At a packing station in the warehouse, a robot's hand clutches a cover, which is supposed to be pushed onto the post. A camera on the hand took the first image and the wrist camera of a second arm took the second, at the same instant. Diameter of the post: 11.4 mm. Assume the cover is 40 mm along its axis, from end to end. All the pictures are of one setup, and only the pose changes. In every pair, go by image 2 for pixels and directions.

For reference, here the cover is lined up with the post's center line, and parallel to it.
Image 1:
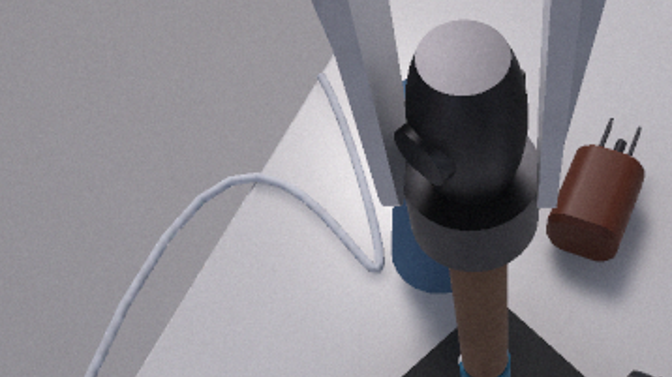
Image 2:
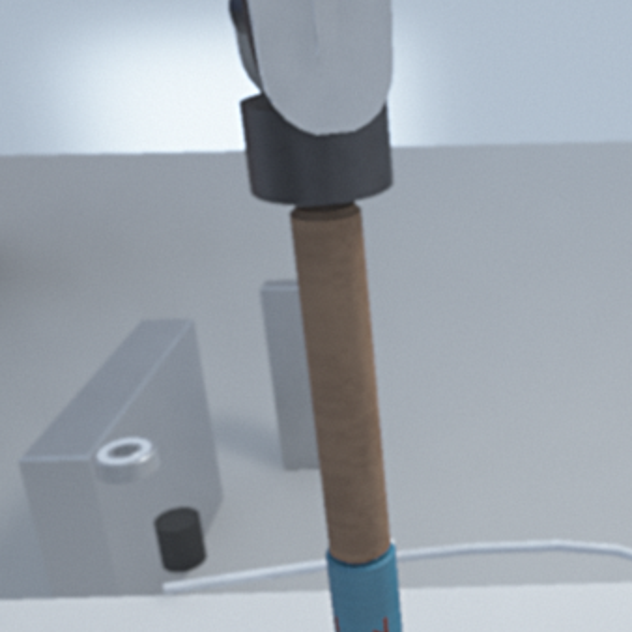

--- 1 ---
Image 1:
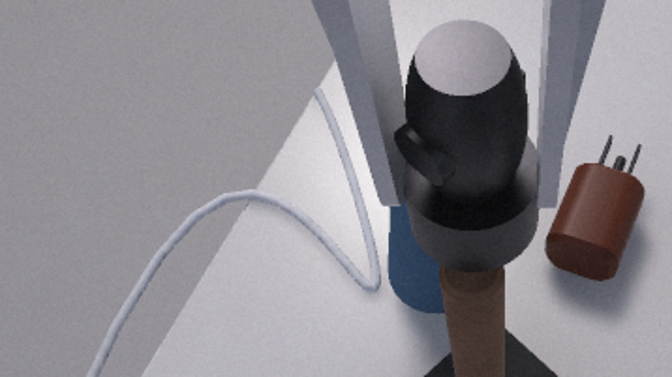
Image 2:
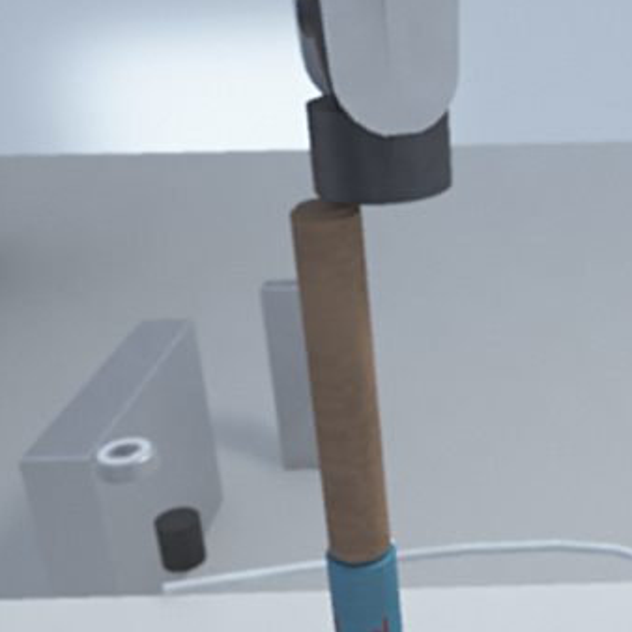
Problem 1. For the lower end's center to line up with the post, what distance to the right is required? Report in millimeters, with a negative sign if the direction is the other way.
-9.6
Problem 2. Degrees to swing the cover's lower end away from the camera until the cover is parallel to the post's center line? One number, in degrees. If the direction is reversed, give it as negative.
0
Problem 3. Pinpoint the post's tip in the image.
(324, 204)
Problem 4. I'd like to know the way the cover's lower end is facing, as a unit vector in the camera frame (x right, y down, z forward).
[0.02, 0.92, 0.40]
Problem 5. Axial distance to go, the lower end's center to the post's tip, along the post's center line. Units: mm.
1.7 mm

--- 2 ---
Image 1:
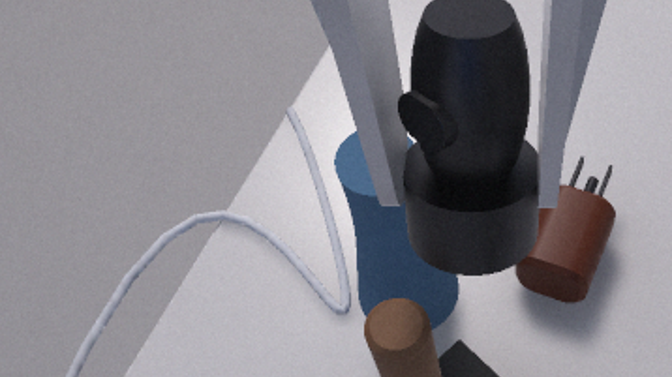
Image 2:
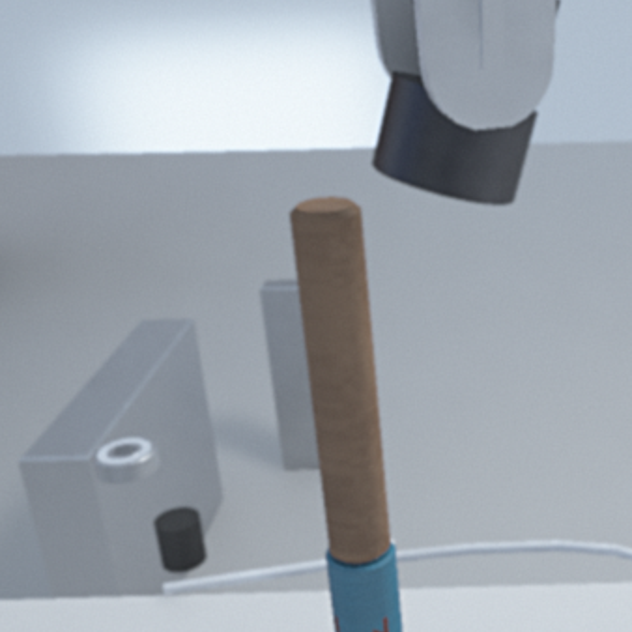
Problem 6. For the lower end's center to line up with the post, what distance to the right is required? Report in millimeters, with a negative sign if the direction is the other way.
-18.5
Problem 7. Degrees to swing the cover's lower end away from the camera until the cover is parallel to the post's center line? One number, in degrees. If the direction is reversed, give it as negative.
3
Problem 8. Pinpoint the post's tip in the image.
(324, 204)
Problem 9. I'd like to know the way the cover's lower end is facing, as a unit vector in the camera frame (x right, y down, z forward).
[-0.26, 0.92, 0.30]
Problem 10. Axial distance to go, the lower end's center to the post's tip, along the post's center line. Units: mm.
4.6 mm
